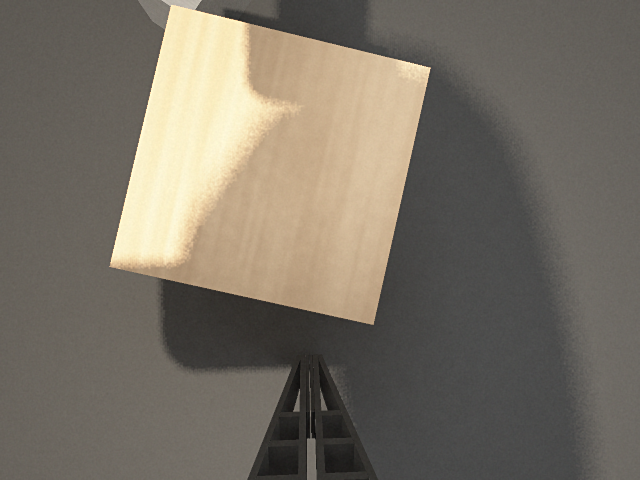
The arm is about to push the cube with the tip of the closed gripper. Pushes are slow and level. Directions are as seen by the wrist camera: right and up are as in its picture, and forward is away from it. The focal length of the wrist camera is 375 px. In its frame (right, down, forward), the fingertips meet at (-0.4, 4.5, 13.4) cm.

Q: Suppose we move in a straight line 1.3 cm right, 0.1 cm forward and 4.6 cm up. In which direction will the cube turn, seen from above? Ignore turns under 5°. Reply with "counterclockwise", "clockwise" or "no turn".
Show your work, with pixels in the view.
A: The push goes from (309, 366) to (346, 238).
In the view, it goes mostly up.
The center of mass is at (281, 186). Projected to the push's height, it's at (286, 196).
The push's line passes right of the center of mass.
Pushing up, right of the center of mass, turns it counterclockwise.
Answer: counterclockwise

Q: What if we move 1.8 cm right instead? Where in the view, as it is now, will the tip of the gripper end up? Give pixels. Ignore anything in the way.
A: (359, 366)

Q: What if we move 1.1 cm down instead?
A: (309, 397)
